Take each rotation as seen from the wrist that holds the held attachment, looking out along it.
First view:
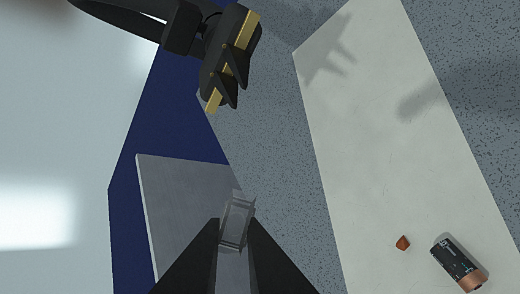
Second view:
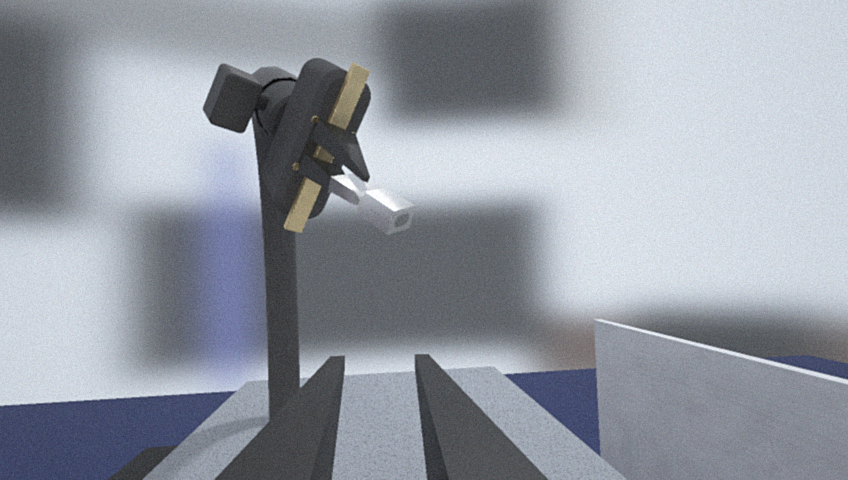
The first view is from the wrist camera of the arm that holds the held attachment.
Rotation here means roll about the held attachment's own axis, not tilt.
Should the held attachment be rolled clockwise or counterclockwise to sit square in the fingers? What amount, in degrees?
Counterclockwise, 16 degrees
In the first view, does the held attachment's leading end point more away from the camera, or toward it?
Away
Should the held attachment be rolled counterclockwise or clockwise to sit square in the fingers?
Counterclockwise
